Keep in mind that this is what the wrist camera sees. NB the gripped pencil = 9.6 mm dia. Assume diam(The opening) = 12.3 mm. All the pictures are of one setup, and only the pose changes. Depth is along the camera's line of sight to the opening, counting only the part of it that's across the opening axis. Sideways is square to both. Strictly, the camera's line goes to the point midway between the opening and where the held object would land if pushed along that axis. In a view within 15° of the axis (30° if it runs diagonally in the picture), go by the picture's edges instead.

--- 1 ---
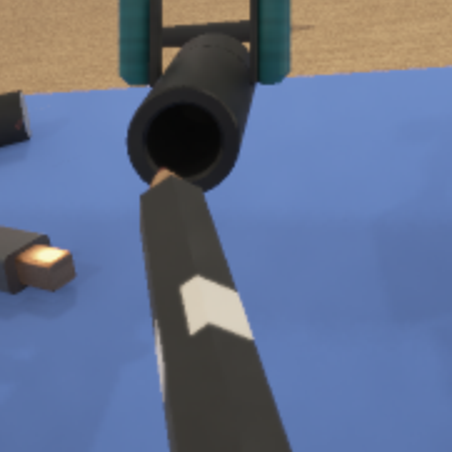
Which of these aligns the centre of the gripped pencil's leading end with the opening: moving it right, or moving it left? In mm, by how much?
1.0 mm right
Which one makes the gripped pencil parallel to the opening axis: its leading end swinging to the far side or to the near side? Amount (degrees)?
6 degrees to the near side
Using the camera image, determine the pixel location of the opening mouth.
[183, 142]
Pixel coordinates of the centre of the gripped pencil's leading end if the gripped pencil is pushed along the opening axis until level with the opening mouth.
[172, 150]
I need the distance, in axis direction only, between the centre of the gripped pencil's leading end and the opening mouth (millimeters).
9.6

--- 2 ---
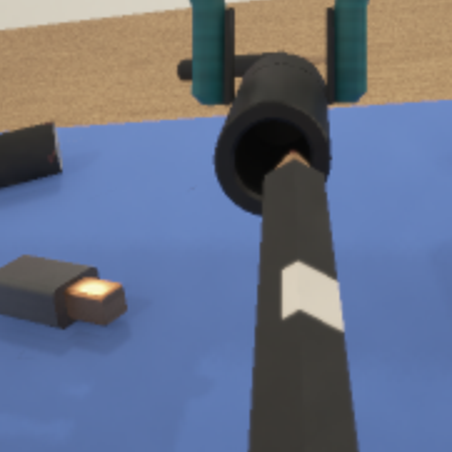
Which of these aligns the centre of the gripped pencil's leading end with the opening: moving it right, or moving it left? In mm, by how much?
3.1 mm left
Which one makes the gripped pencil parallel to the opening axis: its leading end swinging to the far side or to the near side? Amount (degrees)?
3 degrees to the far side
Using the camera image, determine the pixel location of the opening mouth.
[272, 159]
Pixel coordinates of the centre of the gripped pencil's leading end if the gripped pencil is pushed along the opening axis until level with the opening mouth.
[293, 151]
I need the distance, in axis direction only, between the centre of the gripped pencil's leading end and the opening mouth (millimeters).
1.3

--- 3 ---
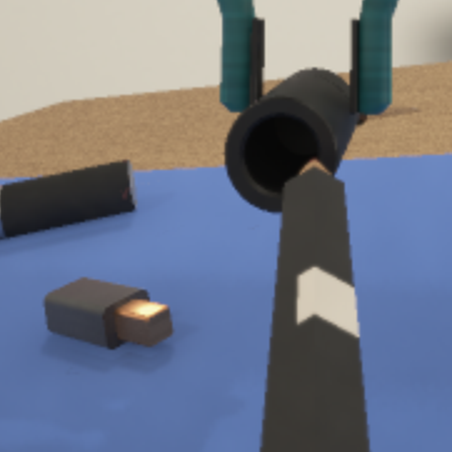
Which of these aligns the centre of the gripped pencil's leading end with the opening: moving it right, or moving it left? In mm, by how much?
5.8 mm left
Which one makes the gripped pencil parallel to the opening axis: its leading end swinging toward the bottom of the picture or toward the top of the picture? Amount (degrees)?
7 degrees down
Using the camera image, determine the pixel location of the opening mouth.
[280, 155]
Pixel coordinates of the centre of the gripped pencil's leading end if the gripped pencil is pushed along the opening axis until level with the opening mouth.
[316, 158]
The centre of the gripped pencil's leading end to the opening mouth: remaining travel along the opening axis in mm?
Hard to tell from nearly end-on: probably 0 to 12 mm. A side view would help.

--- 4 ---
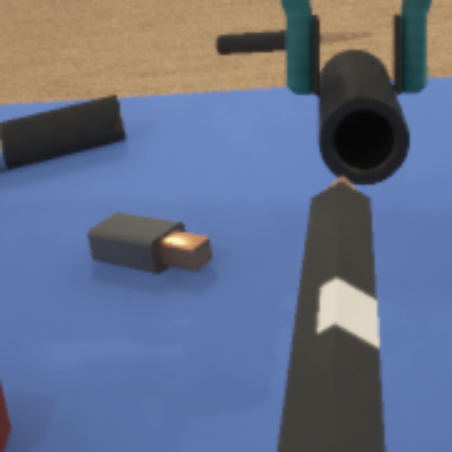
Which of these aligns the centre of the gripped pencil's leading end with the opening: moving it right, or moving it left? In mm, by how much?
4.8 mm right
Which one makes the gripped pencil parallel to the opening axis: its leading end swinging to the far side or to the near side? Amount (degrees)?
2 degrees to the near side
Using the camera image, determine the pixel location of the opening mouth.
[364, 141]
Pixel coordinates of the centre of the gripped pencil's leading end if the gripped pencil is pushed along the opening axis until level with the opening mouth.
[335, 108]
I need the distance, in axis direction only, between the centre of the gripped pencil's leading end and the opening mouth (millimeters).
39.0

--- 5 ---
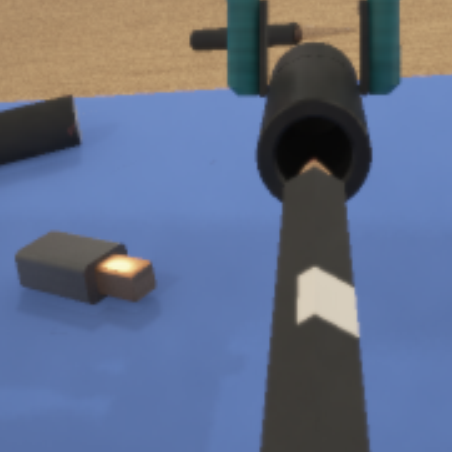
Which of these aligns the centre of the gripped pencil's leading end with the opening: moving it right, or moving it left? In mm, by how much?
0.0 mm
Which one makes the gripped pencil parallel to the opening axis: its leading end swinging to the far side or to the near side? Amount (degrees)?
0 degrees
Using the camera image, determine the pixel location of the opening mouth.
[314, 156]
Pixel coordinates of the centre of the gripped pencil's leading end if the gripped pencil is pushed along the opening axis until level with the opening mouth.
[314, 156]
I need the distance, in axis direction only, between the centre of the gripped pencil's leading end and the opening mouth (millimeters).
2.7

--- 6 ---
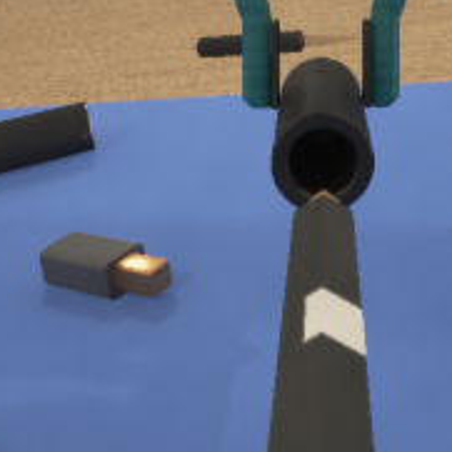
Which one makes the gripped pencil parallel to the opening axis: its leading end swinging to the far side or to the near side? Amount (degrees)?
3 degrees to the near side
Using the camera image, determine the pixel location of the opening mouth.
[322, 163]
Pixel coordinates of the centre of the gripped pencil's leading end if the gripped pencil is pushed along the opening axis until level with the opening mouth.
[322, 153]
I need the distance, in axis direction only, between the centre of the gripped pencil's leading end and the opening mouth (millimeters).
18.5

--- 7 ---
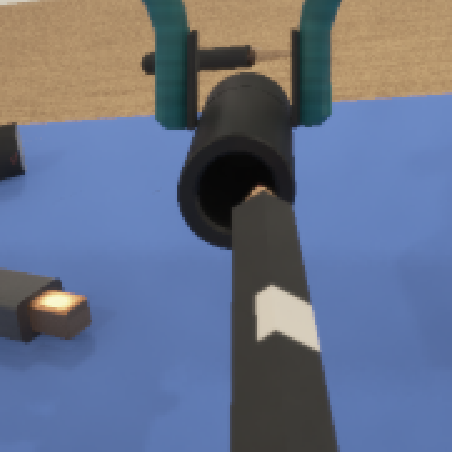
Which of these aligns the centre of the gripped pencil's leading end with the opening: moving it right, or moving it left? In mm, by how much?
3.6 mm left
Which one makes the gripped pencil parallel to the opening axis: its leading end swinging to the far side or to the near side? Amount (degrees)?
2 degrees to the near side
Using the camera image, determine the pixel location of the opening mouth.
[236, 192]
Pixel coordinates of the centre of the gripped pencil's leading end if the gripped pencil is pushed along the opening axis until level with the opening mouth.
[260, 184]
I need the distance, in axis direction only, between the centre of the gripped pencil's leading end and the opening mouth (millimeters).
1.6

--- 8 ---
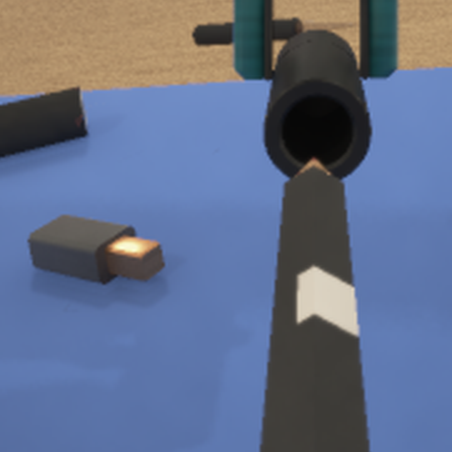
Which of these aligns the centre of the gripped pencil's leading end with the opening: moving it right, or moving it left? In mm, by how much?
0.6 mm right
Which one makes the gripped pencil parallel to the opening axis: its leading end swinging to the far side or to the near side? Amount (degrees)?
0 degrees
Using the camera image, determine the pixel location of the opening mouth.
[317, 133]
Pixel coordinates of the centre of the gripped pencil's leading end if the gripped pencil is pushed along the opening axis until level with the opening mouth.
[313, 137]
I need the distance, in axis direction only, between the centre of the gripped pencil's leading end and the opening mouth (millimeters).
11.7
